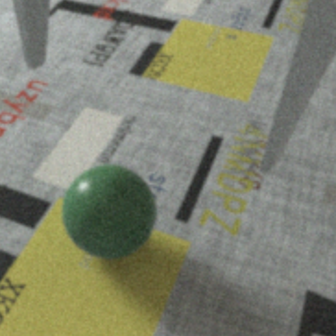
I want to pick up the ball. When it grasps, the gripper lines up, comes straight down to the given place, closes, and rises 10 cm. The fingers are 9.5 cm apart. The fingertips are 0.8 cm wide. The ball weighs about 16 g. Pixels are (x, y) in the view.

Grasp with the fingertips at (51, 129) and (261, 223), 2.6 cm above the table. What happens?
The fingers miss it, and close on air.
